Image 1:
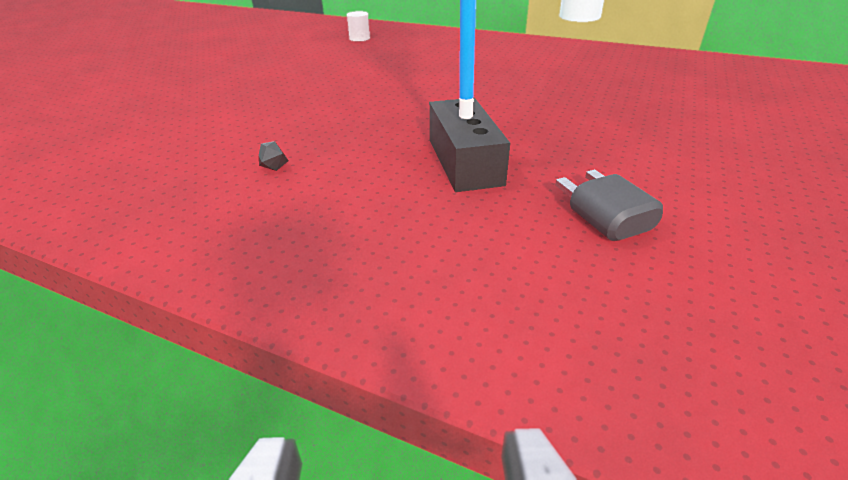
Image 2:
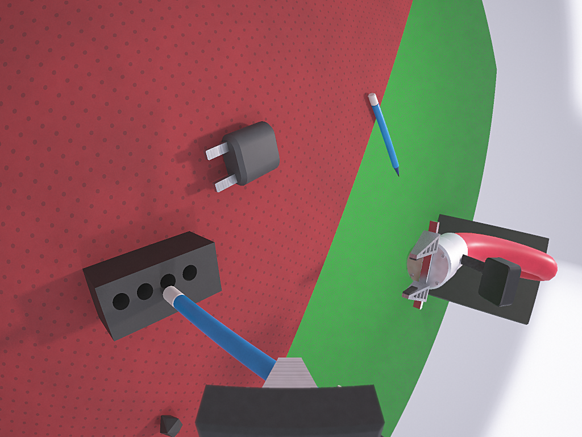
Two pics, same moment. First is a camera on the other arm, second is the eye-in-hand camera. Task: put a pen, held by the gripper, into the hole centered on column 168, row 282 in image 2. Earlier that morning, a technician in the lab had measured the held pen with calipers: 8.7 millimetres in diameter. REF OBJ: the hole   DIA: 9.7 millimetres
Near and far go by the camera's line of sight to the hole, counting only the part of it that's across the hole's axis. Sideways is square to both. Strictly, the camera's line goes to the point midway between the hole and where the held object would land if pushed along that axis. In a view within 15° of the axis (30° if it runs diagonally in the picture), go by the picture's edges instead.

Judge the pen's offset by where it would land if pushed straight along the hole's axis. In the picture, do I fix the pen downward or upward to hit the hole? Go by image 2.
Fix it upward in the picture.
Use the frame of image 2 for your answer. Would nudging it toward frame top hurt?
No
